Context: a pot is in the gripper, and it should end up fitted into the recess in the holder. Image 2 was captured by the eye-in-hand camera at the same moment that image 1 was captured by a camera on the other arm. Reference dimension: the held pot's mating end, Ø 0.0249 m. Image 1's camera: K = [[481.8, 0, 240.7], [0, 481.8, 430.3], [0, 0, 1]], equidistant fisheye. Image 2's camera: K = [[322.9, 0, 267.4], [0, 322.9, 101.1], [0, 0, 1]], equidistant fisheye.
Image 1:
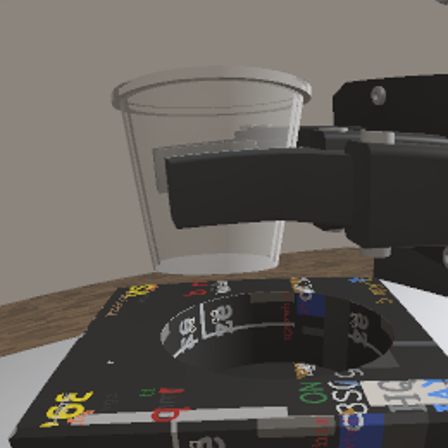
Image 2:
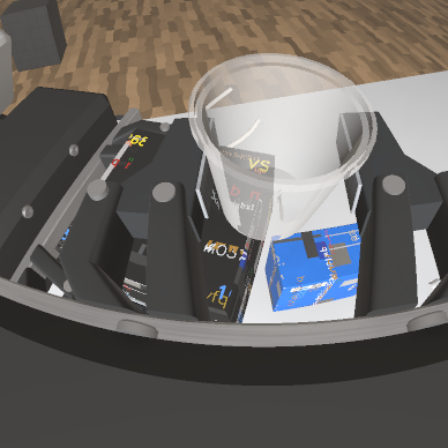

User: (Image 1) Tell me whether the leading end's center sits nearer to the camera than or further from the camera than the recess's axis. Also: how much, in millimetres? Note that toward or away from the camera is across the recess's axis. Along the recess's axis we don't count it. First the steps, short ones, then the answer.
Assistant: Image 1: leading end at [215, 264], recess at [277, 325]
Image 2: leading end at [266, 200], recess at [160, 212]
Let g be the gap along the axis, d the offset away from image 1's camera, and s the offset to the right in image 1
s ≈ -10.0 mm
In image 1 it looks 12.5 mm out along the axis: 0.93 g + 0.36 d + 0.03 s = 12.5
In image 2 it looks -8.6 mm out along the axis: 0.59 g - 0.56 d - 0.59 s = -8.6
Solving: g = 2.7 mm, d = 28.7 mm
Answer: 28.7 mm further
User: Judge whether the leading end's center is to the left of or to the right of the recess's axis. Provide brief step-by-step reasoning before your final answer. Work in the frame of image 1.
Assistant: Leading end at [215, 264], recess at [277, 325]
Gap along the axis ≈ 2.6 mm
Pushed straight in, it lands at [216, 277]
Its miss has a component of 57.6 px to the left
Scale that way ≈ 5.75 px/mm
Offset = 57.6 / 5.75 = 10.0 mm
Answer: left
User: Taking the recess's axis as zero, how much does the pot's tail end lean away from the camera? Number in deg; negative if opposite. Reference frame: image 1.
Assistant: 6
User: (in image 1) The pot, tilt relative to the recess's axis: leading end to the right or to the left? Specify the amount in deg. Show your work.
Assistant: Leading end at [215, 264]
30 mm back along its center line: [211, 117]
If it were straight, that would be at [206, 115]
The difference has a component of 4.7 px to the right
At about 5.33 px/mm, that's 4.7 / 5.33 = 0.9 mm
Its tail end leans asin(0.9 / 30) = 2° that way, so its leading end points to the left
Answer: 2° left
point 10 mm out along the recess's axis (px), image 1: [276, 259]
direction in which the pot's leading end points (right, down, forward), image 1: [0.02, 0.89, 0.46]
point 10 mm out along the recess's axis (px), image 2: [151, 192]
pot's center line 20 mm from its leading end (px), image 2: [275, 155]
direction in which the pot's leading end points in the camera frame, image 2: [-0.11, 0.75, 0.65]
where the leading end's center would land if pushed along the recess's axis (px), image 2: [266, 206]
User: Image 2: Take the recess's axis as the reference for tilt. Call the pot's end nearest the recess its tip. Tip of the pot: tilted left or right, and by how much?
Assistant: Left by 4°
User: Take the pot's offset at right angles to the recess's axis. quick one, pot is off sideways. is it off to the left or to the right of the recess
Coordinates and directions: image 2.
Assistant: to the right
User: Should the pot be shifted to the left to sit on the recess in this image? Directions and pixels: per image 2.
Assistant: Yes
